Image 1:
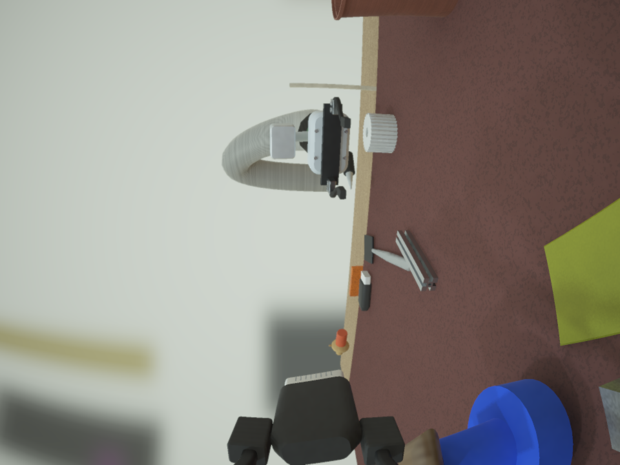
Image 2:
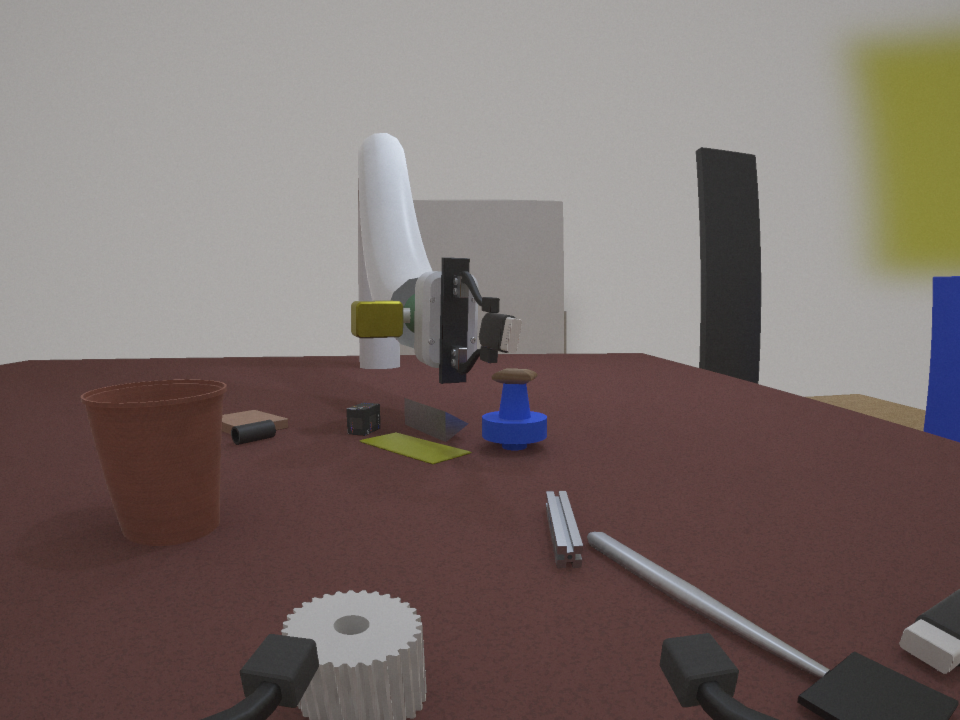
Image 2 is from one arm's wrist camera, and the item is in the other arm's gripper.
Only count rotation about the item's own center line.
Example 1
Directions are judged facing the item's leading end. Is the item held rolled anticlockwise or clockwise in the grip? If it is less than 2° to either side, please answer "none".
clockwise
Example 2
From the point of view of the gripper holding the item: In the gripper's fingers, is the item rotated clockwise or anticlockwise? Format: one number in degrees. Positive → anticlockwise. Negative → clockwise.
+10.1
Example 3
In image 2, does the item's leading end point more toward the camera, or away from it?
toward
